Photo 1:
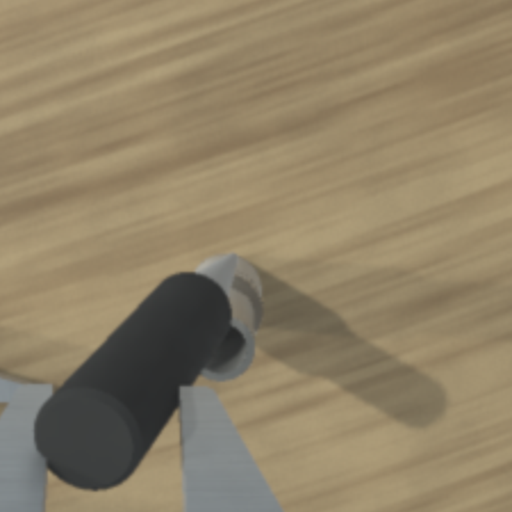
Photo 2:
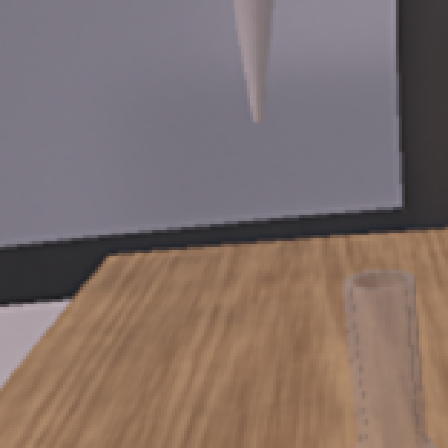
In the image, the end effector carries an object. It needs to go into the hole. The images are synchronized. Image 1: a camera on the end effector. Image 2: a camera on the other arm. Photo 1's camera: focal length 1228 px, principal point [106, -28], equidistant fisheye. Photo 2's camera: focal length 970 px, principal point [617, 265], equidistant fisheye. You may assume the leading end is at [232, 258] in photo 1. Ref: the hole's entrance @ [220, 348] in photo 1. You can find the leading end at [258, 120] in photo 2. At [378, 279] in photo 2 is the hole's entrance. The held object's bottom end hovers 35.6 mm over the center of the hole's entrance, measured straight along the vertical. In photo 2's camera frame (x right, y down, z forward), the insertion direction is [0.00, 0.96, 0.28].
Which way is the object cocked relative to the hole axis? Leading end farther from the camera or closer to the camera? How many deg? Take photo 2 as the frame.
12° farther

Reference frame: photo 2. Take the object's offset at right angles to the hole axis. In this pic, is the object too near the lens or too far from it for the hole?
Too far

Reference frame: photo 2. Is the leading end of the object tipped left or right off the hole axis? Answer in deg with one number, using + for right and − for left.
-2

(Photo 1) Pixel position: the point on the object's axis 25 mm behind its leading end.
[206, 291]

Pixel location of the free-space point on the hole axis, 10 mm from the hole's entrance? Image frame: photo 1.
[220, 358]

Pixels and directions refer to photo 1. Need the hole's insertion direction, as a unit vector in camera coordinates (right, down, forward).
[0.11, 0.08, 0.99]

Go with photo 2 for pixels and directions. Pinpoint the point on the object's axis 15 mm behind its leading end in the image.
[255, 55]

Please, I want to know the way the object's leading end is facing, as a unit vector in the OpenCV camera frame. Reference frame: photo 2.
[-0.09, 0.88, 0.46]

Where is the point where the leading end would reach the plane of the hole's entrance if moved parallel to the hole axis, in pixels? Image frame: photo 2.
[271, 274]

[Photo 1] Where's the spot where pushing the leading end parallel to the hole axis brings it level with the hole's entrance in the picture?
[233, 235]
